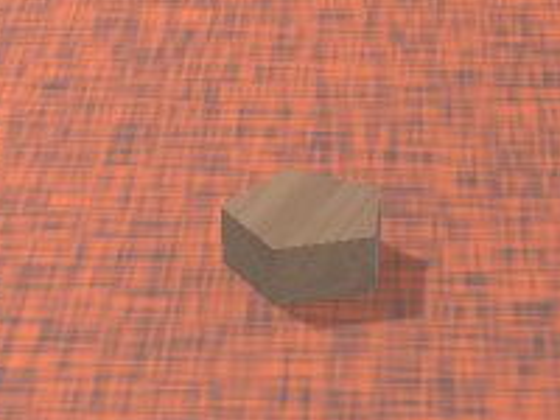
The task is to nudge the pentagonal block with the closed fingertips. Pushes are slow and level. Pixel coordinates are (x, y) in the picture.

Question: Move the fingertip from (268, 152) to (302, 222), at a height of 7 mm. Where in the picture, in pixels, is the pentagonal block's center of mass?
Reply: (307, 237)

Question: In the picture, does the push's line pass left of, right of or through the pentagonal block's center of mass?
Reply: Through it

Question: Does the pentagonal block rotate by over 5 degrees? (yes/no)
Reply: no
